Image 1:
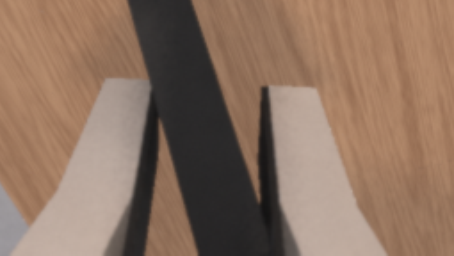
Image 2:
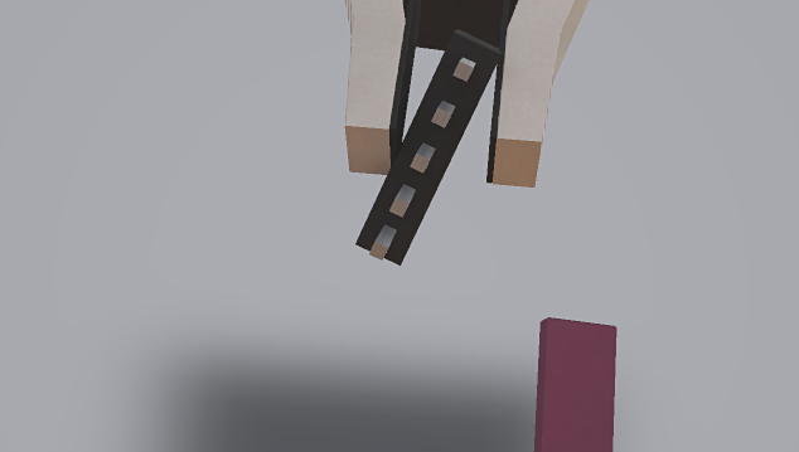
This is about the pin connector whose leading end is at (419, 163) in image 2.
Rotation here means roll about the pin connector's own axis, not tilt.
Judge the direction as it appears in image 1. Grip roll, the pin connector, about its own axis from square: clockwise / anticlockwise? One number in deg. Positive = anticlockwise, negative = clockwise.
21
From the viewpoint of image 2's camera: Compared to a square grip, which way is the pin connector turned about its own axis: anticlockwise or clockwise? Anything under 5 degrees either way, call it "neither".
clockwise
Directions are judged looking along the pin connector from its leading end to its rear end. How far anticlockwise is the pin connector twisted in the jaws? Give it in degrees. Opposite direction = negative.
-21
